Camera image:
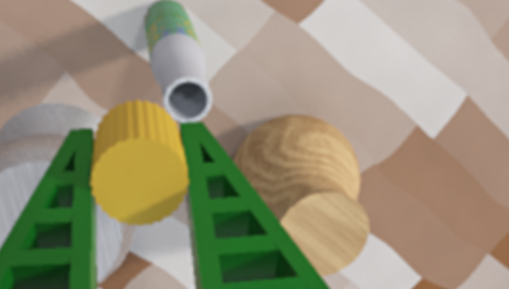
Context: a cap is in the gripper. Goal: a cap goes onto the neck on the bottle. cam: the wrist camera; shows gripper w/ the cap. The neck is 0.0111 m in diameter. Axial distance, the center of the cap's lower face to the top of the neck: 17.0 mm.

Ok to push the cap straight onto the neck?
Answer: Not yet. Move the cap 12 mm to the right and 1 mm nearer to the camera. Then guide it straight on.
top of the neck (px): (188, 100)
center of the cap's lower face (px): (137, 140)
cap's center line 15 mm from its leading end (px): (139, 169)
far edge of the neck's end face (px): (191, 122)
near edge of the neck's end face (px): (184, 77)
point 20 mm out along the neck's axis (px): (196, 131)
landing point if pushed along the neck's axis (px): (135, 113)
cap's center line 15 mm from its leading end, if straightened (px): (139, 169)
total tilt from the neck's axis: 0°
